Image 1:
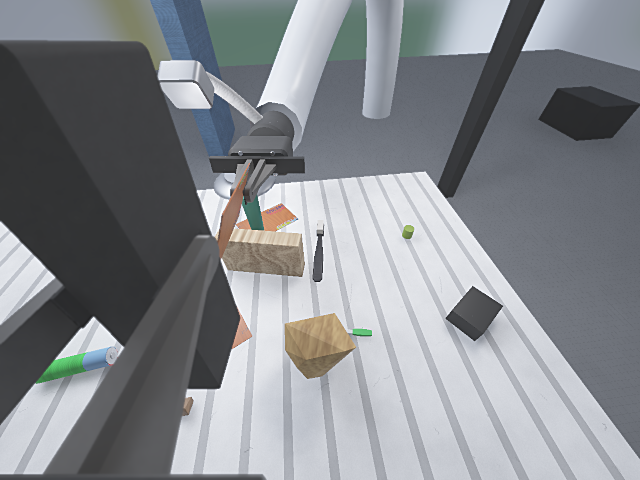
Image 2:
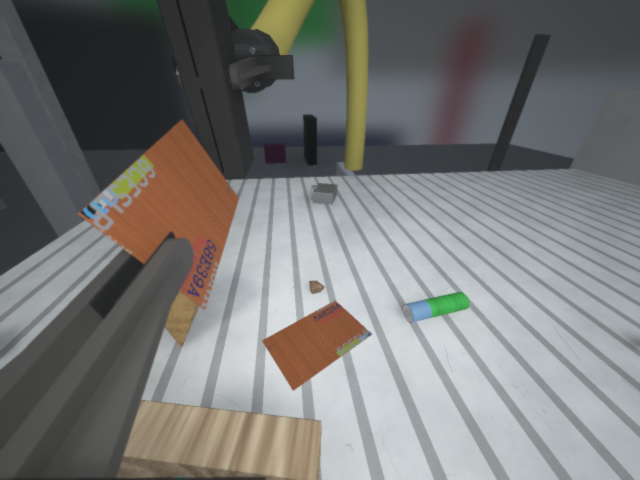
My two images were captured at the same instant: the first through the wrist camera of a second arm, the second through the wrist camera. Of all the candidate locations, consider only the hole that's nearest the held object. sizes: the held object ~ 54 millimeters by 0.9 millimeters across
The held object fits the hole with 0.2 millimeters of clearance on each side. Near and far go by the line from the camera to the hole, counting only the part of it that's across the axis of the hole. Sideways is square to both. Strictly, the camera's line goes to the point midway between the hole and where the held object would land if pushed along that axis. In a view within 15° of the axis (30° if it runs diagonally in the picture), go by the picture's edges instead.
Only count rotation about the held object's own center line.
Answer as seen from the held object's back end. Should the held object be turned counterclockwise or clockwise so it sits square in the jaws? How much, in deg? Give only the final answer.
20° clockwise
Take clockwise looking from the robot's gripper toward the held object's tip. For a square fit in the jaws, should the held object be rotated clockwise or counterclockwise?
Clockwise
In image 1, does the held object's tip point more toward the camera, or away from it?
Toward
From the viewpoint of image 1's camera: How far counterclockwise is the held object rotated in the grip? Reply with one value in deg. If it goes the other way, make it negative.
-20
